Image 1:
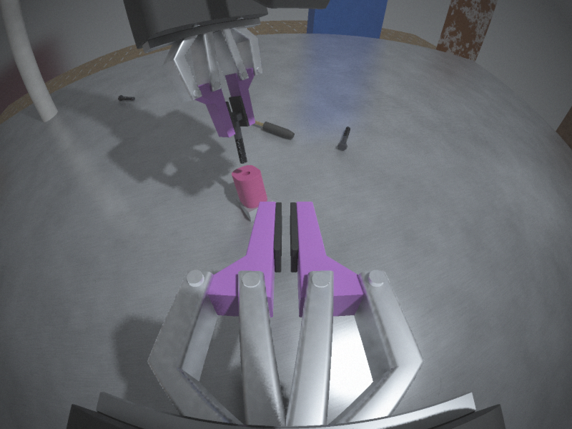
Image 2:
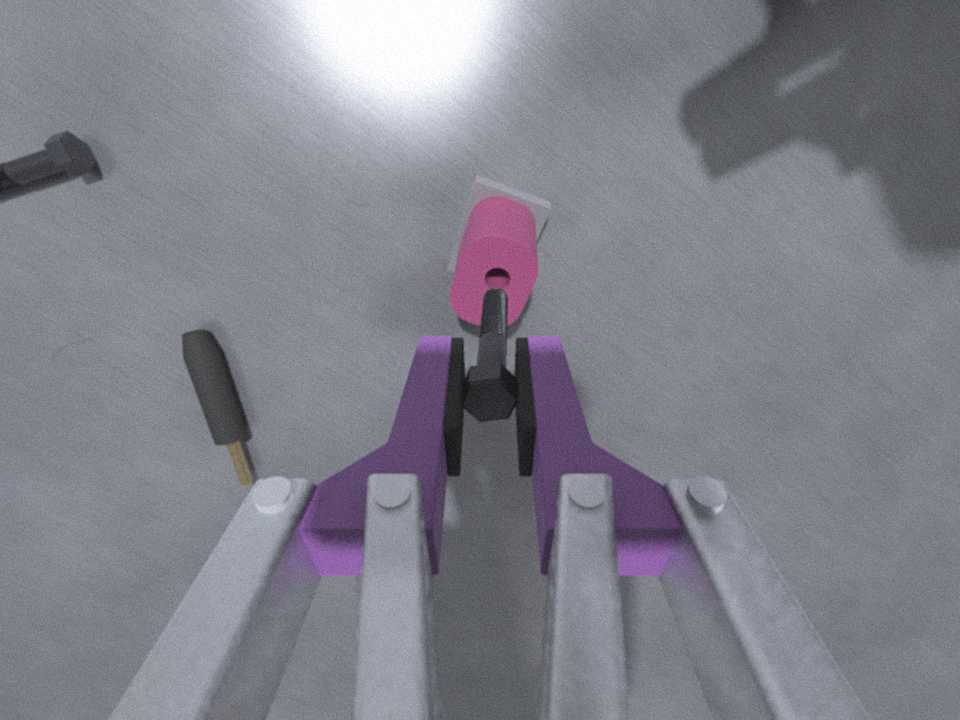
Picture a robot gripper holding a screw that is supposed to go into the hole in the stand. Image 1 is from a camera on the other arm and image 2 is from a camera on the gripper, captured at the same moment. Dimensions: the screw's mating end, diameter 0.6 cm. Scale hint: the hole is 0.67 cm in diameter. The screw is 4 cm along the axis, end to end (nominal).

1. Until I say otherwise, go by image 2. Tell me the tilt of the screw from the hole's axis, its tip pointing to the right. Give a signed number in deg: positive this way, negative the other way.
0
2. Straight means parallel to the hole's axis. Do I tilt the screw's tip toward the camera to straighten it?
Yes.
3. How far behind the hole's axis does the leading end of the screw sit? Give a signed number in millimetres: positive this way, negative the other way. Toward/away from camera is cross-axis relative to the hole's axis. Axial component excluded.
-1
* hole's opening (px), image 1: (246, 173)
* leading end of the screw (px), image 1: (243, 162)
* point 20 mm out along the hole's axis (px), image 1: (239, 150)
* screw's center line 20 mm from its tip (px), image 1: (238, 138)
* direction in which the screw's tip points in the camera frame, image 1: [0.10, 0.75, 0.65]
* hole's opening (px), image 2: (497, 279)
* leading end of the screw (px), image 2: (495, 298)
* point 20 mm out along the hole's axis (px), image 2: (494, 324)
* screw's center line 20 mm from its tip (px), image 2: (492, 342)
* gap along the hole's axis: 10 mm
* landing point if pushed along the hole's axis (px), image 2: (497, 276)
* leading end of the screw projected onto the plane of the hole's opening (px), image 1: (246, 173)
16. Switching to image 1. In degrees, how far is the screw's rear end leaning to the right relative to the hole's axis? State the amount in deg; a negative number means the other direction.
3
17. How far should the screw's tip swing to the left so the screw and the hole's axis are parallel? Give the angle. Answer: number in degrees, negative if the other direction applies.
-3
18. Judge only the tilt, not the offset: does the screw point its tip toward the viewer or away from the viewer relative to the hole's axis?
away
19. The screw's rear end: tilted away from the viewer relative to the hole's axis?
no
